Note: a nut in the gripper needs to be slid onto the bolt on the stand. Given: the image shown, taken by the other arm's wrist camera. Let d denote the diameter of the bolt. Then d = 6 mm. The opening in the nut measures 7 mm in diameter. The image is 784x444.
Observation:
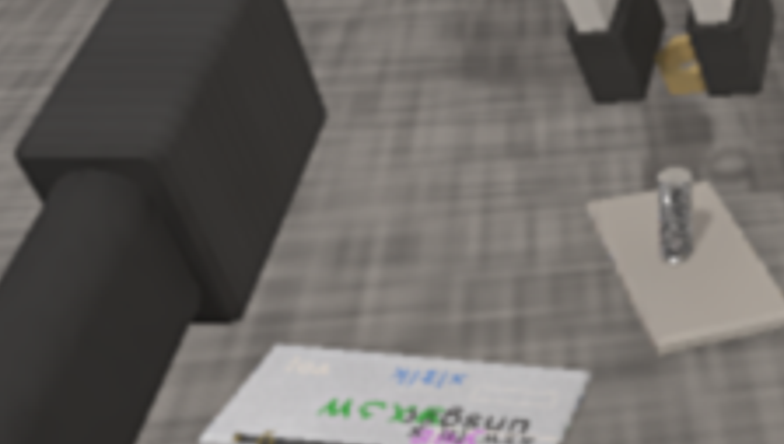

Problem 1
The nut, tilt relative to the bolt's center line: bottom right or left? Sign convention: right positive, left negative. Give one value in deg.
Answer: 14
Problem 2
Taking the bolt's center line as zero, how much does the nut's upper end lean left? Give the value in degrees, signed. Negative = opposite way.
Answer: 14
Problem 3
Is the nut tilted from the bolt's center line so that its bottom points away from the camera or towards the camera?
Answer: away
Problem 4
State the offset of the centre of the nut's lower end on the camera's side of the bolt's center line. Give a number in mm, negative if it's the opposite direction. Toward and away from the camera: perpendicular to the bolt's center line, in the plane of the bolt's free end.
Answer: -10
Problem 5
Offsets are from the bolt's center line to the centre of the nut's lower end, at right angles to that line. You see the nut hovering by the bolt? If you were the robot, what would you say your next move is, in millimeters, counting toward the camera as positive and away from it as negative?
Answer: +10 mm
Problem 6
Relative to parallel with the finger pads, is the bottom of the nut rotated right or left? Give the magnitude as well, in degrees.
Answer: Unclear from this view: somewhere between 19 degrees left and 10 degrees right. A closer look or another angle would help.
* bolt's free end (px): (675, 175)
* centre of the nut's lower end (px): (691, 75)
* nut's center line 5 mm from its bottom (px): (684, 55)
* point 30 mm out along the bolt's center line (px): (675, 14)
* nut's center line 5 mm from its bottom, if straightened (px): (691, 49)
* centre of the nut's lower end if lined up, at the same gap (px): (675, 99)
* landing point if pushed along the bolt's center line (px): (691, 148)
